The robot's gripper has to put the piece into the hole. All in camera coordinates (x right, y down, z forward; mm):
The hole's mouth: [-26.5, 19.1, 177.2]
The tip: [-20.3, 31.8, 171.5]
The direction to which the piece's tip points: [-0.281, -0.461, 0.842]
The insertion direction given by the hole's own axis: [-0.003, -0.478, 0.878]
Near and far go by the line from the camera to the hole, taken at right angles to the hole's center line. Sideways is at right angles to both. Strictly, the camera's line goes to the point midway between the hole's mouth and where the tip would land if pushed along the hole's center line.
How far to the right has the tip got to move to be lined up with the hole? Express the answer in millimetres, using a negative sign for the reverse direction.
-7.8
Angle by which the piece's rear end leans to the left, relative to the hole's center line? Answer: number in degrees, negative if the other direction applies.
-16
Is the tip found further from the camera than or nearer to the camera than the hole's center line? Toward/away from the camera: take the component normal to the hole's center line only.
Further
